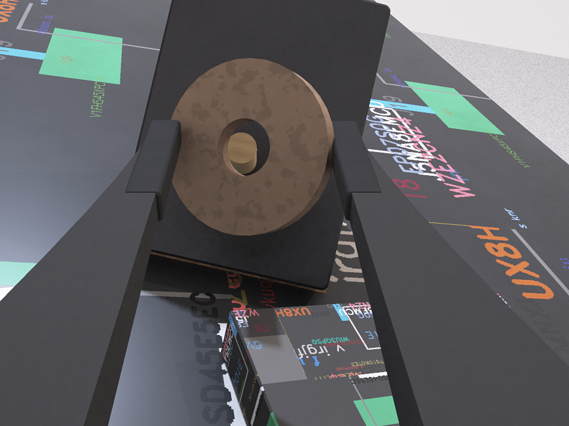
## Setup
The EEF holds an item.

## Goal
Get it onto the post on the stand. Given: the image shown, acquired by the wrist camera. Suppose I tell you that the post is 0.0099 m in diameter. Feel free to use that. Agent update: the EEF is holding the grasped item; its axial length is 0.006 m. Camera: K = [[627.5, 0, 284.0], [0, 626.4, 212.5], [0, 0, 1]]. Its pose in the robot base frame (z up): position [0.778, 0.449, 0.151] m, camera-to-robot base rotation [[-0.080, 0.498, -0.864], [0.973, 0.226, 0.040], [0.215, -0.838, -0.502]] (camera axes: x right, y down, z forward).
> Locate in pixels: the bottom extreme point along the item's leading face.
(254, 234)
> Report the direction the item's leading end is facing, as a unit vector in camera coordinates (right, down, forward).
[0.35, -0.02, 0.93]
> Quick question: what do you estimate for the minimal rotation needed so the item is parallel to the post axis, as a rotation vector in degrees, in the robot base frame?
[-12, -8, 19]
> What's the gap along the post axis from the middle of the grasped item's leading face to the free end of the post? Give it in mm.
Unclear when looking along the axis: about 13 to 35 mm. A look from the side would help.
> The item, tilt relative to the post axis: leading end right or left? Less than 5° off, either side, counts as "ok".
Right
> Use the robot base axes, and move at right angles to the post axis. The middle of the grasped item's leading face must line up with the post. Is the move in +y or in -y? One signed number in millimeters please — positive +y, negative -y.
-4.4
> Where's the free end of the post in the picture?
(241, 147)
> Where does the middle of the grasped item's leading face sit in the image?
(252, 149)
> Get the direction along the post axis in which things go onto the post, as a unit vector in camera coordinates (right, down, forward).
[-0.05, 0.03, 1.00]
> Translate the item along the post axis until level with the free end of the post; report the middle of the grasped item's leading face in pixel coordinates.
(253, 158)
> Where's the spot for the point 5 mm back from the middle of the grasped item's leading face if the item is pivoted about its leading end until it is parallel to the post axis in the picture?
(252, 146)
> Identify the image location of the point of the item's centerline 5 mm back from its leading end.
(245, 147)
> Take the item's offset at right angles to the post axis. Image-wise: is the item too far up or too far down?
Too far down
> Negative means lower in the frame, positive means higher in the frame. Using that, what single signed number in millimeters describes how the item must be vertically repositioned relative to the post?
+3.5 mm
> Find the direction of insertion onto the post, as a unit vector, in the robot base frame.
[-0.84, 0.00, -0.53]
